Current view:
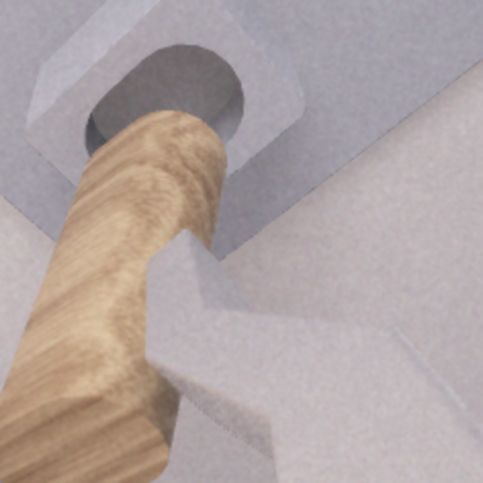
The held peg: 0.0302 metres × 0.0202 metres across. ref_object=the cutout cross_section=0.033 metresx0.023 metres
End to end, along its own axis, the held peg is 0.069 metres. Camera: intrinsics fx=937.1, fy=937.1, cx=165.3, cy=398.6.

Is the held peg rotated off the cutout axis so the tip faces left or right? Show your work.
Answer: Tip at [153, 173]
50 mm back along its center line: [99, 362]
If it were straight, that would be at [151, 330]
The difference has a component of 54.0 px left
At about 6.65 px/mm, that's 54.0 / 6.65 = 8.1 mm
Its back end leans asin(8.1 / 50) = 9° that way, so its tip points right
Answer: Right
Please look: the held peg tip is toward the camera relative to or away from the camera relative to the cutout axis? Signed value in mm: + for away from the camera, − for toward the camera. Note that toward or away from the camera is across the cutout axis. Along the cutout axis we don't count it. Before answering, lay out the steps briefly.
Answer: Tip at [153, 173], cutout at [163, 122]
Gap along the axis ≈ 8.3 mm
Pushed straight in, it lands at [153, 153]
Its miss has a component of 30.7 px away from the camera
Scale that way ≈ 4.89 px/mm
Offset = 30.7 / 4.89 = 6.3 mm
Answer: 6.3
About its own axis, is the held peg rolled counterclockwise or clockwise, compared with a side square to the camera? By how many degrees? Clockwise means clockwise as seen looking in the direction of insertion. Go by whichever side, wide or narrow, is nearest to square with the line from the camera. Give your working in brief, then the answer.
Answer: Across its tip, its midline runs from [116, 135] to [188, 209]
Square to the camera, that would run from [101, 157] to [204, 189]
So it's rolled about 33° clockwise
Answer: Clockwise, 33°
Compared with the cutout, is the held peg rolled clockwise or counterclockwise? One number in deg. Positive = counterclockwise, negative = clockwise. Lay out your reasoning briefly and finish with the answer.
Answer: Across its tip, its midline runs from [116, 135] to [188, 209]
Matched to the cutout, that would run from [115, 135] to [189, 208]
So it's rolled about 1° clockwise
Answer: -1
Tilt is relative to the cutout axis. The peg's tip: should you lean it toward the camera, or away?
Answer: away
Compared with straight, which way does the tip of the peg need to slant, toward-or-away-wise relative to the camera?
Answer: Away from the camera
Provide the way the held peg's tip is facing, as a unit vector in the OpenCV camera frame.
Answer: [0.16, -0.74, 0.66]
